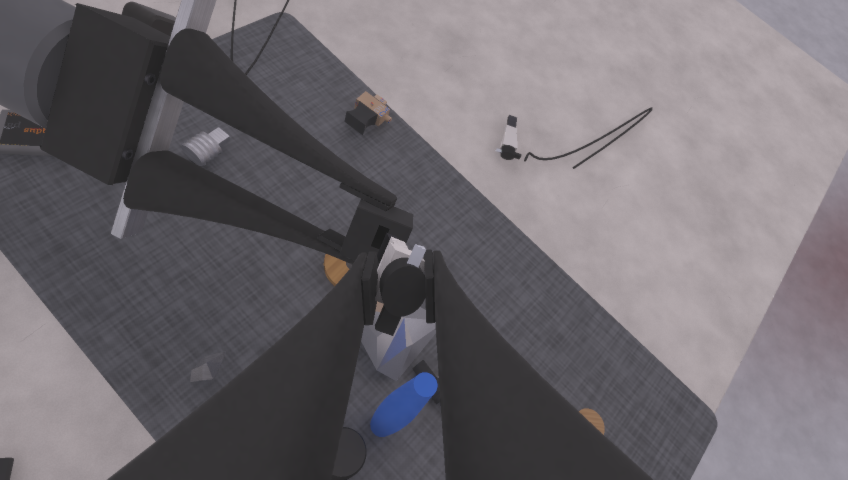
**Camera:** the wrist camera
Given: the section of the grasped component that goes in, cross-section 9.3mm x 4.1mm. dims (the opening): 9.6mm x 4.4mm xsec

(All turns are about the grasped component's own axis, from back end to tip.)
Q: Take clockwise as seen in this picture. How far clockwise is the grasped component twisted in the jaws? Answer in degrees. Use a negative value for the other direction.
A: 25
